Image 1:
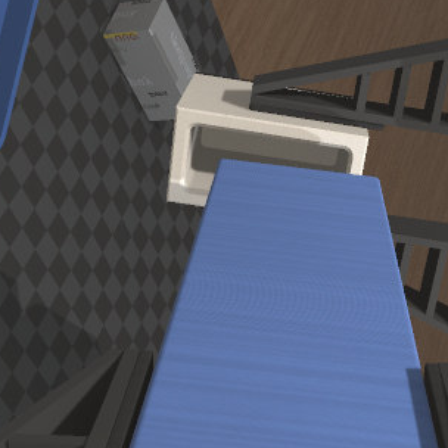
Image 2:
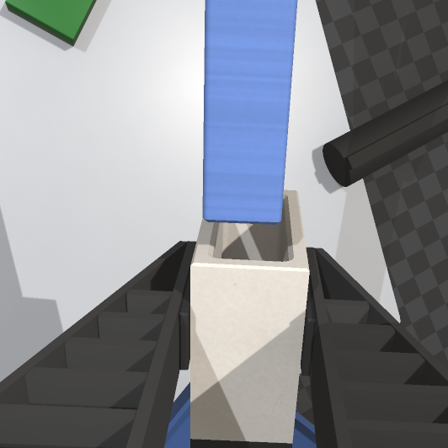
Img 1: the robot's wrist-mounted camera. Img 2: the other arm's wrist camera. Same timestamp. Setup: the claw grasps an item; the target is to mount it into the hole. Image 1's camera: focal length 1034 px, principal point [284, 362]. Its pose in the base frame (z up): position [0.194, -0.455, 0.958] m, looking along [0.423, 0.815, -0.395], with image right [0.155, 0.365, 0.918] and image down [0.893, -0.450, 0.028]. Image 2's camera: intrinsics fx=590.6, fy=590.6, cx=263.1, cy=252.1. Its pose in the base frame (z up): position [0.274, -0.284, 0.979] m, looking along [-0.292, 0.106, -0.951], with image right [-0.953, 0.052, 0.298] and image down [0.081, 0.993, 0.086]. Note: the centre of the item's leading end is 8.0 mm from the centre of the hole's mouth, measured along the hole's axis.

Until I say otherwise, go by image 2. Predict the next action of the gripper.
Shift the item 2.1 mm right and 6.2 mm away from the camera. Then slide it straight in.

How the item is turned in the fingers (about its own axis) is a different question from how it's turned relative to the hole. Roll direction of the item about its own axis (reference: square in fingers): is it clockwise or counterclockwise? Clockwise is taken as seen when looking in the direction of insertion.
Clockwise
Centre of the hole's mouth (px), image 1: [265, 169]
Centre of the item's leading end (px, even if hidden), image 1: [295, 197]
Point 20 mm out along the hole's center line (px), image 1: [261, 200]
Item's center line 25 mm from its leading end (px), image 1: [293, 240]
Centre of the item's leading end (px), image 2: [242, 190]
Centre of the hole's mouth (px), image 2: [252, 221]
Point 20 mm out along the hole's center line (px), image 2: [258, 110]
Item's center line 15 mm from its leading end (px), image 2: [245, 99]
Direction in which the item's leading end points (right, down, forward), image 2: [-0.06, 0.90, 0.43]
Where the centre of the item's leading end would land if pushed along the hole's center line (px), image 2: [240, 234]
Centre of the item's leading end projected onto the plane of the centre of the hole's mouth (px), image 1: [296, 185]
